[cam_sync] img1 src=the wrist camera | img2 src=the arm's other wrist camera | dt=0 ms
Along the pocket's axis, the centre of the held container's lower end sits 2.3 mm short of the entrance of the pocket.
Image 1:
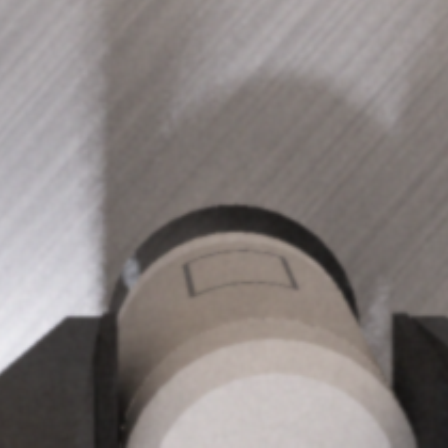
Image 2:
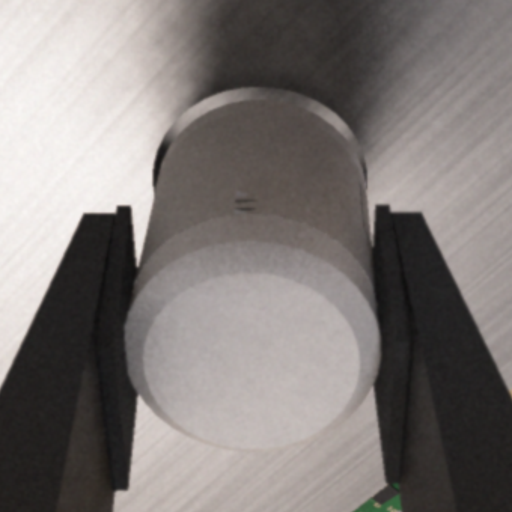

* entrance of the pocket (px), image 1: [233, 331]
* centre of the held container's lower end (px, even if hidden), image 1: [231, 345]
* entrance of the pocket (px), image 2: [260, 184]
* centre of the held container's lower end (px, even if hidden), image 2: [263, 188]
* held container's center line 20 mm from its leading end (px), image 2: [257, 279]
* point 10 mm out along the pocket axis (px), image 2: [261, 233]
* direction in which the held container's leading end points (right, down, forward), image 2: [-0.05, -0.56, 0.83]
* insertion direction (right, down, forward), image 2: [-0.09, -0.63, 0.77]
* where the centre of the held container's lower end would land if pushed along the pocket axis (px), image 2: [263, 177]
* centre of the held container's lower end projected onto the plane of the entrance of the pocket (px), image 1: [230, 339]

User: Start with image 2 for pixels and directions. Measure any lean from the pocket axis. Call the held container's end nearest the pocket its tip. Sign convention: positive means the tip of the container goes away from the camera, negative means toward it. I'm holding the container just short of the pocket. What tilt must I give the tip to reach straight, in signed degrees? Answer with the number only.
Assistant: -5

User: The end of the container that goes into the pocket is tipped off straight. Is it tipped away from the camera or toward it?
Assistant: away

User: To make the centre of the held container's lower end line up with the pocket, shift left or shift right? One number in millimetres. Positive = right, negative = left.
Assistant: 0

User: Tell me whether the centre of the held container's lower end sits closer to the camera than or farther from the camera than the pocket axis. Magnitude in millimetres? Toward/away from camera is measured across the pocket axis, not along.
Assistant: 1 mm closer

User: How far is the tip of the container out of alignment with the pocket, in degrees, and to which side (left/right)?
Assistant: 2 degrees, right

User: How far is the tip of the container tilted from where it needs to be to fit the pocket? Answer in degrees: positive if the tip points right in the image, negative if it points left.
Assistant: +2°

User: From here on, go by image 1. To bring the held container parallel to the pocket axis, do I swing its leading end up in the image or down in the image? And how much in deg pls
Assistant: 5° down
